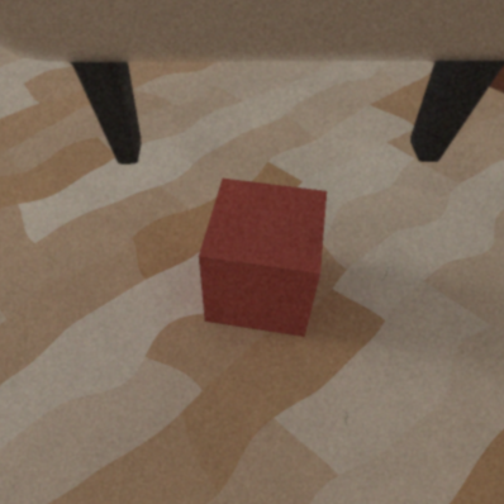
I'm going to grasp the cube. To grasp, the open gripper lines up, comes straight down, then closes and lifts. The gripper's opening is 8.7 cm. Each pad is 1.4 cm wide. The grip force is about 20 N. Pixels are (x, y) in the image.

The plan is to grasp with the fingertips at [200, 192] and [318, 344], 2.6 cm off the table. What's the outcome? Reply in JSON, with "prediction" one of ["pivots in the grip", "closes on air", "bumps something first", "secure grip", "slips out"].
{"prediction": "secure grip"}
